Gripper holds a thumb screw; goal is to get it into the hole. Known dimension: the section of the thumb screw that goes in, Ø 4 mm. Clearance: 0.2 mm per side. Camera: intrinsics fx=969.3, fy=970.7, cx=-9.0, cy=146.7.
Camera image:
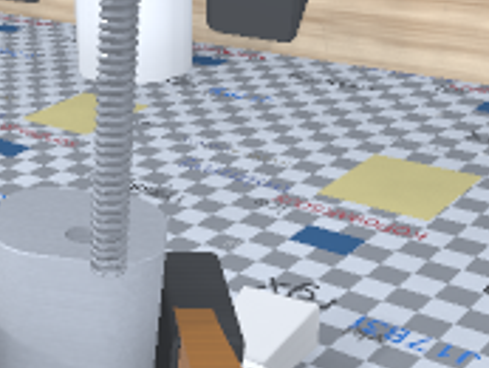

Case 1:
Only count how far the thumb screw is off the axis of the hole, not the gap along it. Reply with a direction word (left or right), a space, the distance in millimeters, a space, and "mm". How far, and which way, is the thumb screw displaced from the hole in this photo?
right 2.9 mm

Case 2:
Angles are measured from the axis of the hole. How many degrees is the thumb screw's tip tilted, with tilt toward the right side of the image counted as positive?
1.6°

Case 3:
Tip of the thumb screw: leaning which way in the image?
Right

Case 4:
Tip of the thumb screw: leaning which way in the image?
Right

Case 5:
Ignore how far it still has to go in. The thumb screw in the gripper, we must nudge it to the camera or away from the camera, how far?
Away from the camera, 8.2 mm.

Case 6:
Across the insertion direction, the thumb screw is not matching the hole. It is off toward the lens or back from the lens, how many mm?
Toward the lens, 8.2 mm.
